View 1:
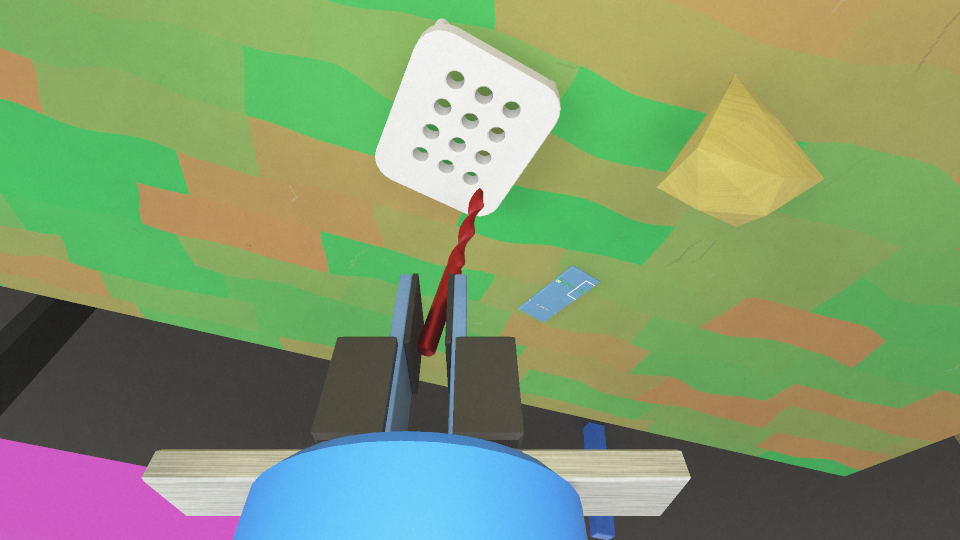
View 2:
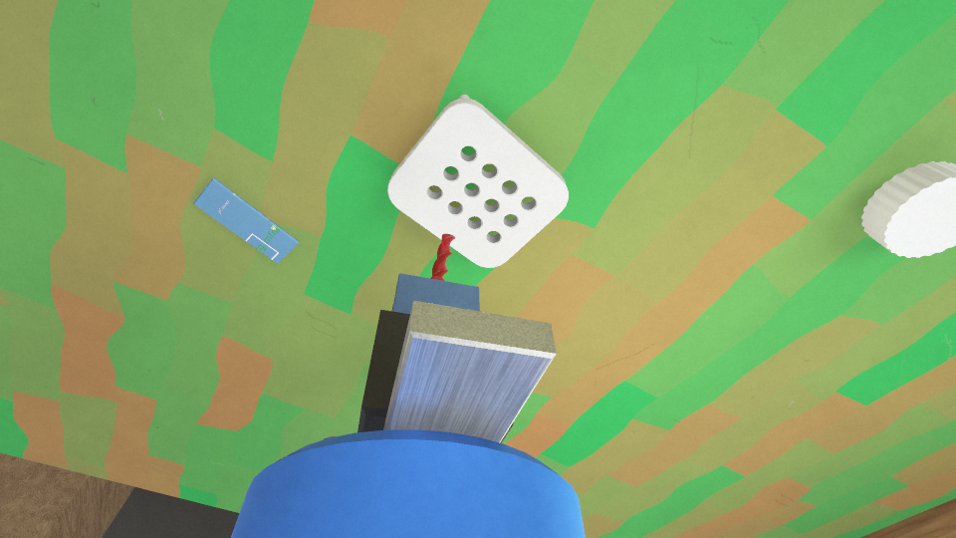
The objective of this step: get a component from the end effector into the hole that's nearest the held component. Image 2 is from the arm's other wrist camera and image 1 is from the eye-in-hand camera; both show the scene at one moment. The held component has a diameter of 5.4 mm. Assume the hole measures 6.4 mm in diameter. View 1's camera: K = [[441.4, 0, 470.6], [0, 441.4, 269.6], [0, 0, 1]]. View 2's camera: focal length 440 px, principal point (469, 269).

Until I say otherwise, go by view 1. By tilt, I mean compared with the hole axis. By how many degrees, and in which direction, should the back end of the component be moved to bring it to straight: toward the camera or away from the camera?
5°, toward the camera
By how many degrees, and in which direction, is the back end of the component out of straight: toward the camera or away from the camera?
5°, away from the camera
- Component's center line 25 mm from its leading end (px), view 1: (462, 243)
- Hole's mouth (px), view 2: (454, 208)
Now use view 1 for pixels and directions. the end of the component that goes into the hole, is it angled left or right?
right
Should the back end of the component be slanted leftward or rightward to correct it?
It should be slanted rightward.
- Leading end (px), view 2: (448, 236)
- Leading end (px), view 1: (480, 194)
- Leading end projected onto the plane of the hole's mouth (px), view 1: (485, 160)
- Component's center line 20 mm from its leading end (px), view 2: (442, 259)
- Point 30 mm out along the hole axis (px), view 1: (475, 205)
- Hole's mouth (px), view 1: (483, 158)
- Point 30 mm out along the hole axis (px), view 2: (450, 246)
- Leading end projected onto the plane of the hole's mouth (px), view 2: (452, 210)
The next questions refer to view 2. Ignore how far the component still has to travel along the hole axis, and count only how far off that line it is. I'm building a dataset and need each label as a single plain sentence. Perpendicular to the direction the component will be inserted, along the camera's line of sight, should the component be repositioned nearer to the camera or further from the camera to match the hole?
It should be repositioned nearer to the camera.
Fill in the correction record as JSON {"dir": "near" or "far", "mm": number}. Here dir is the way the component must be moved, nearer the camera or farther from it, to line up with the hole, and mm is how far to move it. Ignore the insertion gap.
{"dir": "near", "mm": 1}
